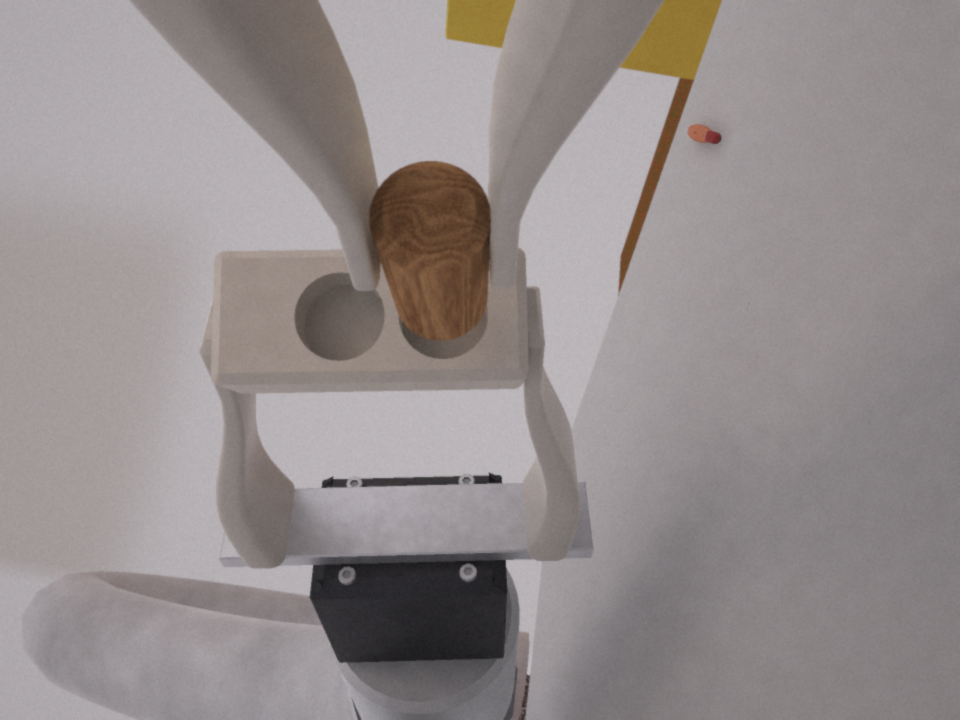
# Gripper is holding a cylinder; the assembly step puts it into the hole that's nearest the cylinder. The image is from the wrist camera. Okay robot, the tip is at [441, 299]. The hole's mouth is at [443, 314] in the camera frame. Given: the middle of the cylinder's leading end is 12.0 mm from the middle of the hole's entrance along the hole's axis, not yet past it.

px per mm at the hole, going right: 5.2
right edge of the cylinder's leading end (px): [476, 299]
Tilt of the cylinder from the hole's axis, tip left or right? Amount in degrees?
right, 1 degree
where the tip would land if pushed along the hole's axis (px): [443, 313]
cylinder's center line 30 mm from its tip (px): [432, 234]
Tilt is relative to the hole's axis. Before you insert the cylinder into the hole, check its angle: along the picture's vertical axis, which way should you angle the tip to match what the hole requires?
Up
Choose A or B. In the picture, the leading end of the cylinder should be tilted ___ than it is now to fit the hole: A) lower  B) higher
B
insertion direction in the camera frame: [-0.02, 0.15, 0.99]
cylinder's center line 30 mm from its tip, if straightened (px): [435, 251]
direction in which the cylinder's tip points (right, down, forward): [0.00, 0.23, 0.97]
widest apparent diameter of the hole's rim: 90 px
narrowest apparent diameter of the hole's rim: 87 px
